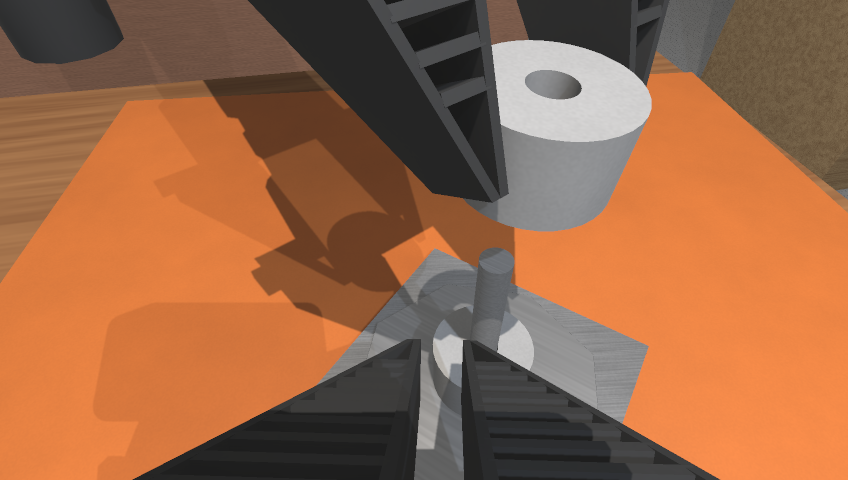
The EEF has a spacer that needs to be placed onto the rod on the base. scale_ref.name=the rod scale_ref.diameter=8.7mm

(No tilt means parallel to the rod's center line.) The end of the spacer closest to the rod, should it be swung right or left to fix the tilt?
It should be swung right.

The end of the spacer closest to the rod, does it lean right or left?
It leans left.

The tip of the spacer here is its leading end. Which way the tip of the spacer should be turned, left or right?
It should be turned to the right.

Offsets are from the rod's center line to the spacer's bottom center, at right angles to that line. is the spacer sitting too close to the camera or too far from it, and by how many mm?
too close to the camera, 2 mm

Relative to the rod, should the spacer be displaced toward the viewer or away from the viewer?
Away from the viewer

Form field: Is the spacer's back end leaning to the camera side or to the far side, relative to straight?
The back end leans 2° to the camera side.

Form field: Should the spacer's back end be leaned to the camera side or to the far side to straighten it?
The back end should be leaned 2° to the far side.

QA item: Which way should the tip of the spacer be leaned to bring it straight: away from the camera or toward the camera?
The tip should be leaned 2° toward the camera.

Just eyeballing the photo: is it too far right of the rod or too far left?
It's too far right.
